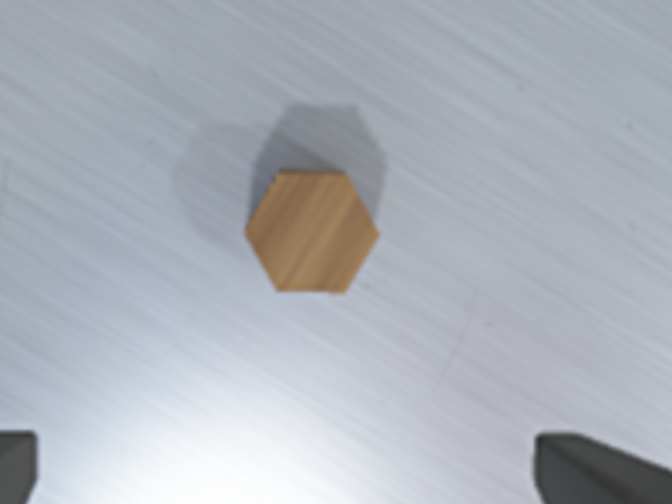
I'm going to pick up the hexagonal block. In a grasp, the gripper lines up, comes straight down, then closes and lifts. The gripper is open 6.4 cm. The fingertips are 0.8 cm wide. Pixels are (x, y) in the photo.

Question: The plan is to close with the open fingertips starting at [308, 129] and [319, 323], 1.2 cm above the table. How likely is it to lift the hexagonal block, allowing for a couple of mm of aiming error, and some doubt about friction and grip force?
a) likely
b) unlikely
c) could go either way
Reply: a
